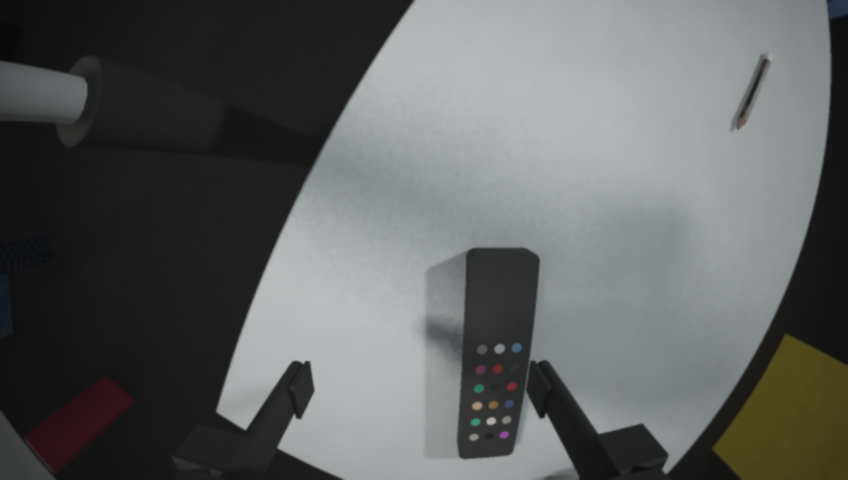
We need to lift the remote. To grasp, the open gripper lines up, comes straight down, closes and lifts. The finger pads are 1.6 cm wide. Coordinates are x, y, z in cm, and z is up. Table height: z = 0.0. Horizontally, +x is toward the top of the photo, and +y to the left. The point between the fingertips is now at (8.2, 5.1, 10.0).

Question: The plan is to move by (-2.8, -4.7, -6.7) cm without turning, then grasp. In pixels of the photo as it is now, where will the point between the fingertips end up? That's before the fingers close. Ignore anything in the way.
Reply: (495, 358)

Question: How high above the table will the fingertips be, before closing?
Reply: 3.3 cm

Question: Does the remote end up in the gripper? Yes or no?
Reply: No

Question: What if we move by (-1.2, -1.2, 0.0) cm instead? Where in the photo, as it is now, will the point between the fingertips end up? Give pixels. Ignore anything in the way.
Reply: (449, 403)
